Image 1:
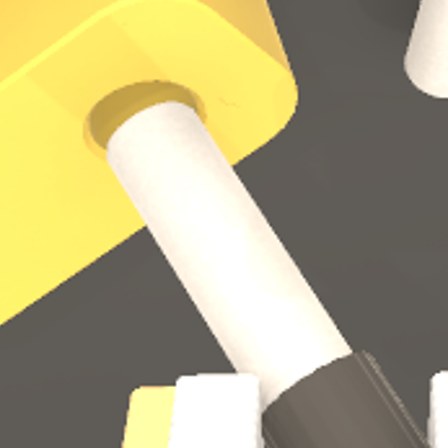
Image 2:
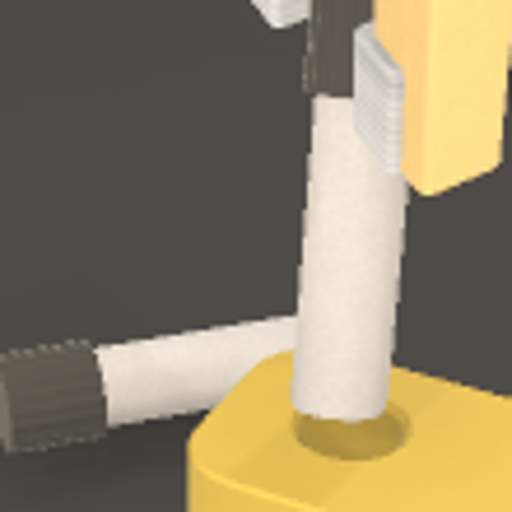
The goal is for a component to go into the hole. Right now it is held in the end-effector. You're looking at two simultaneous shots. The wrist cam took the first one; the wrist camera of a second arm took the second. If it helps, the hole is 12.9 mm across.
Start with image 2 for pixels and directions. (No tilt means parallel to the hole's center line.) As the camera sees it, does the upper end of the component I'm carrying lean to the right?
Yes

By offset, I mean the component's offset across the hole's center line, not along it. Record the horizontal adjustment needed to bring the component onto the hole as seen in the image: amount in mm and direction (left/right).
1.7 mm right

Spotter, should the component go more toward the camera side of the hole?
No

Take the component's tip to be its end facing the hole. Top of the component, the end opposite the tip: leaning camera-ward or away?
Away

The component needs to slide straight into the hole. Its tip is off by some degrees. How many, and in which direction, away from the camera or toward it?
21.3 degrees, toward the camera.
